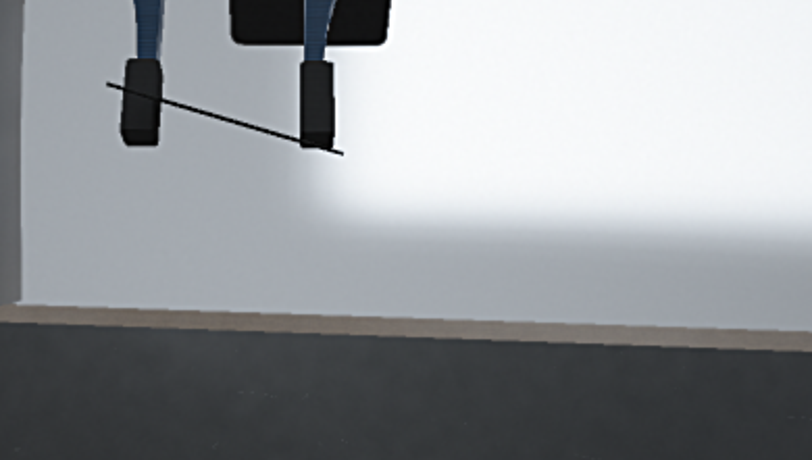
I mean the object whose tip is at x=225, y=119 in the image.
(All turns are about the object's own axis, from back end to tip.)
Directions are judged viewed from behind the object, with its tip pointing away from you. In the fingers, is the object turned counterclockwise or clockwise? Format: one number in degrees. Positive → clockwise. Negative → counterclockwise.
-16
